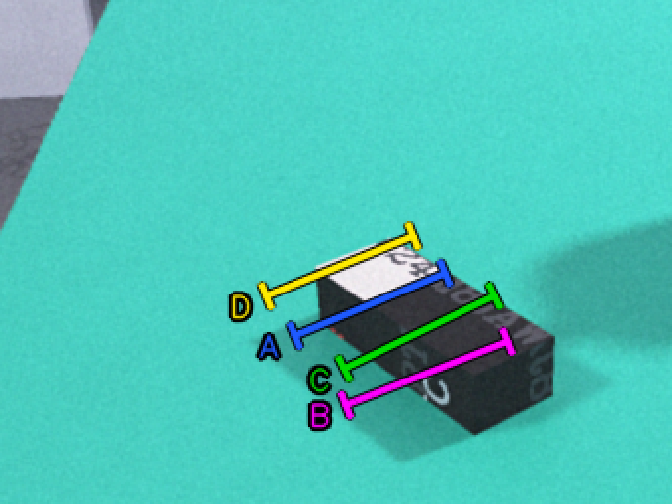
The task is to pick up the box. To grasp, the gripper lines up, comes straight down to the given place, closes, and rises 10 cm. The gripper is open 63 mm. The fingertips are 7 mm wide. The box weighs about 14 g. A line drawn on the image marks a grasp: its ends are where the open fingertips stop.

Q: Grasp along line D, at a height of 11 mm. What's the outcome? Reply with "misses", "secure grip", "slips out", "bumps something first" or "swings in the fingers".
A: misses
